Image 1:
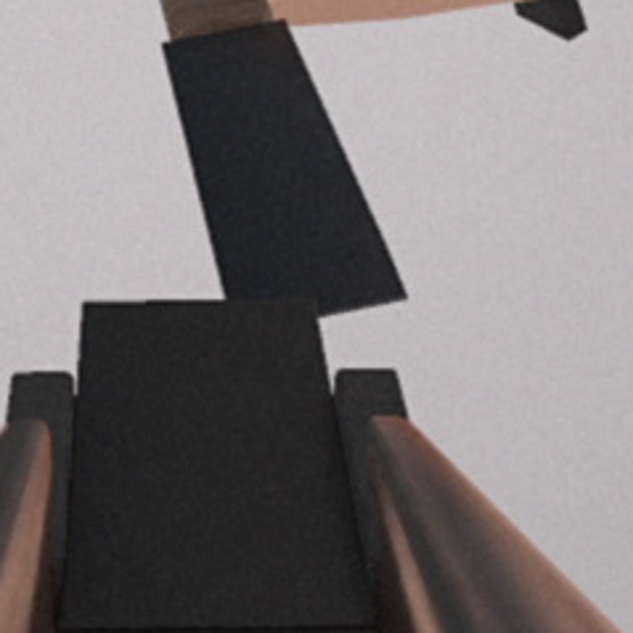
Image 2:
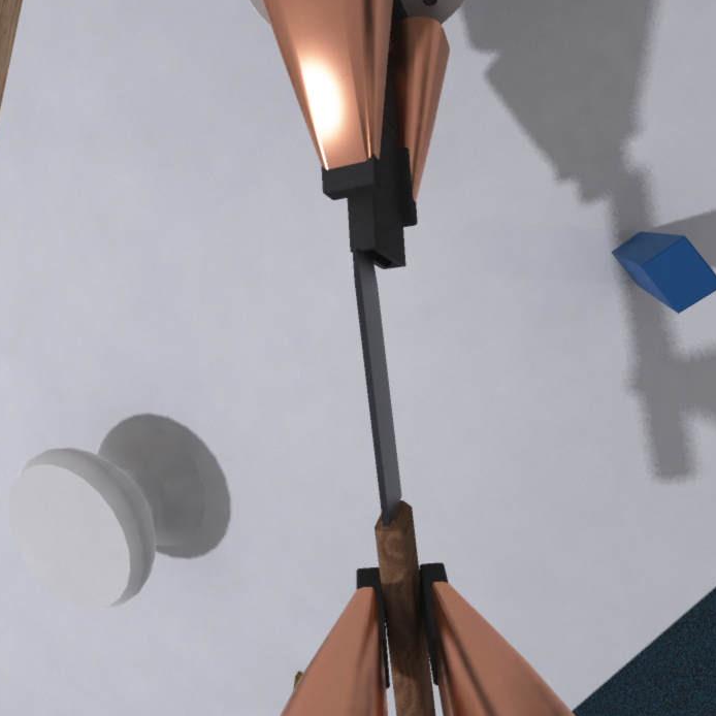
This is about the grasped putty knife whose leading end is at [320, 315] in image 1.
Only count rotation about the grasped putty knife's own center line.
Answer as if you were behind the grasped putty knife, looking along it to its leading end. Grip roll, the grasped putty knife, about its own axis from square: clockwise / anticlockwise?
anticlockwise
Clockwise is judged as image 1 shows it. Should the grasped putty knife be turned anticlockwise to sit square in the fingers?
yes
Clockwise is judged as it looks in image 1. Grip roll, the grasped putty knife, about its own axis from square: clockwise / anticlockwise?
clockwise
